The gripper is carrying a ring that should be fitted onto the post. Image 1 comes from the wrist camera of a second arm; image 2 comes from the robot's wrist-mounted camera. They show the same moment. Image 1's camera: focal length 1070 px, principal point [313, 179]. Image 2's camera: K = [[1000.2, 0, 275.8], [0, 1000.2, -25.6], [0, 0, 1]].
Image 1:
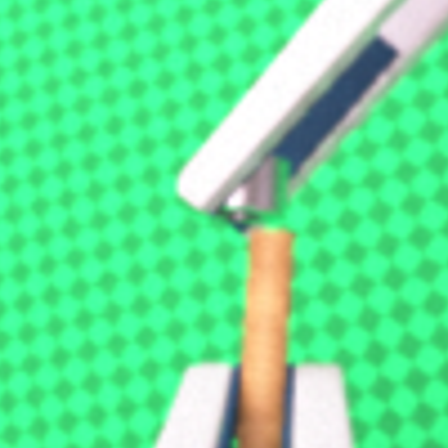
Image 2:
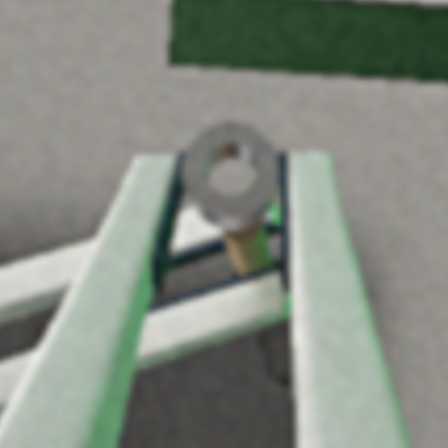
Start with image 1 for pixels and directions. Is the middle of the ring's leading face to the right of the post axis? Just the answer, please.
no
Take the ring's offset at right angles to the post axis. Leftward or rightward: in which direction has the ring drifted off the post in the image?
Leftward
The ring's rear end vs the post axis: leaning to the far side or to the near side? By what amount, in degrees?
far side, 2°
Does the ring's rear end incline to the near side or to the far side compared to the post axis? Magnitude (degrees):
far side, 2°
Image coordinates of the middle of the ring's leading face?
[235, 215]
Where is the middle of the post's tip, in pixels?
[272, 233]
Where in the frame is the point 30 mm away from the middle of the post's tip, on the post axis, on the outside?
[284, 30]
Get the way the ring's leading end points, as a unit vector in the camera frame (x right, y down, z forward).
[-0.08, 0.98, -0.20]
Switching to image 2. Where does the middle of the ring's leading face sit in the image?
[233, 183]
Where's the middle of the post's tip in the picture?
[241, 222]
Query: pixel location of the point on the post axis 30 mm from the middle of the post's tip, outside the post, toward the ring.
[221, 158]
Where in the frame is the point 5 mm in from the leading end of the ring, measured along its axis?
[231, 174]
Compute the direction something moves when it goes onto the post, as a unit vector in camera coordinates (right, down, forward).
[0.05, 0.48, 0.87]
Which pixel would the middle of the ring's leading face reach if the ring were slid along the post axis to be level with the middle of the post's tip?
[234, 188]
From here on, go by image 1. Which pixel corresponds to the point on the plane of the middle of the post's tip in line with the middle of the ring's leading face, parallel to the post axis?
[234, 230]
